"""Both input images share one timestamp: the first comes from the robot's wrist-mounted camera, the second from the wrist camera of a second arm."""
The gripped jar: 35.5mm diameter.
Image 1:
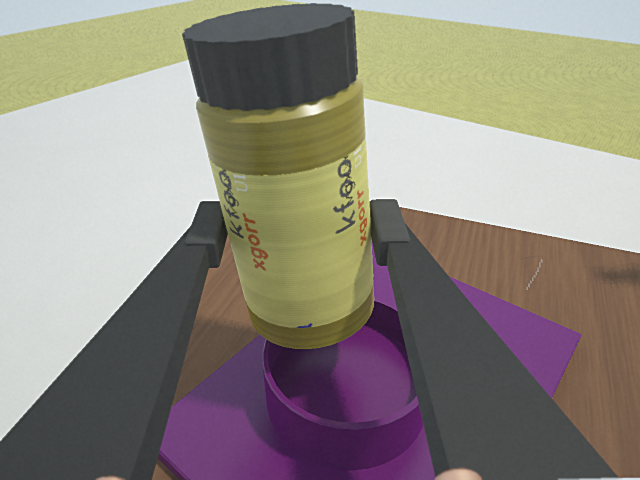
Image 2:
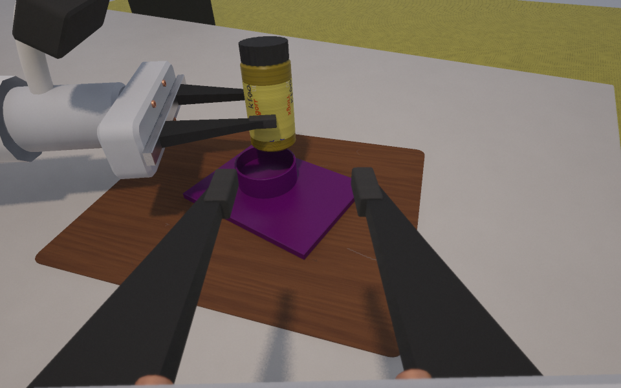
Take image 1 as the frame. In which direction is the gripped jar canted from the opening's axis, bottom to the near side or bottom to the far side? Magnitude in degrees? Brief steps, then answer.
Bottom at (312, 306)
50 mm back along its center line: (287, 143)
If it were straight, that would be at (309, 143)
The difference has a component of 0.5 px to the far side
At about 1.86 px/mm, that's 0.5 / 1.86 = 0.3 mm
Its upper end leans asin(0.3 / 50) = 0° that way
Final answer: 0°
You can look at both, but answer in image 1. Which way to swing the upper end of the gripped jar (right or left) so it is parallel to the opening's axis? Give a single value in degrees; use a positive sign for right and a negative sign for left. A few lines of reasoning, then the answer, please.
Bottom at (312, 306)
50 mm back along its center line: (287, 143)
If it were straight, that would be at (309, 143)
The difference has a component of 22.7 px left
At about 4.42 px/mm, that's 22.7 / 4.42 = 5.1 mm
Its upper end leans asin(5.1 / 50) = 6° that way, so its bottom points right
Final answer: 6
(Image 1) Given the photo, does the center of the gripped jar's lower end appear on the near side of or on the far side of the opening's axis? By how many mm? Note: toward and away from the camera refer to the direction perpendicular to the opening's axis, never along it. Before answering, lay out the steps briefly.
Image 1: bottom at (312, 306), opening at (348, 350)
Image 2: bottom at (273, 142), opening at (265, 160)
Let g be the gap along the axis, d the offset away from image 1's camera, and s the offset to the right in image 1
s ≈ -10.4 mm
In image 1 it looks 11.6 mm out along the axis: 0.66 g + 0.75 d + 0.04 s = 11.6
In image 2 it looks 13.3 mm out along the axis: 0.82 g - 0.07 d - 0.56 s = 13.3
Solving: g = 9.8 mm, d = 7.4 mm
Final answer: Far side, 7.4 mm
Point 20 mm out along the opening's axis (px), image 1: (350, 298)
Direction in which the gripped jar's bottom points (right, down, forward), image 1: [0.10, 0.82, 0.56]
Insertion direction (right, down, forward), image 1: [0.00, 0.82, 0.57]
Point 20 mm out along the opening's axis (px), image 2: (261, 139)
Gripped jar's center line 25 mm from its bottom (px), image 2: (270, 112)
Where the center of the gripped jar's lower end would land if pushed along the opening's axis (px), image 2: (275, 152)
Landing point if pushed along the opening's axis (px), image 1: (312, 330)
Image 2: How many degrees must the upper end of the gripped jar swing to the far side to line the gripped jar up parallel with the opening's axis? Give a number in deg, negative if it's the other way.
-6
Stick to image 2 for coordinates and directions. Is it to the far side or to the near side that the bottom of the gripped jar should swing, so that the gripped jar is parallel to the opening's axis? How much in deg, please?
Far side, 6°
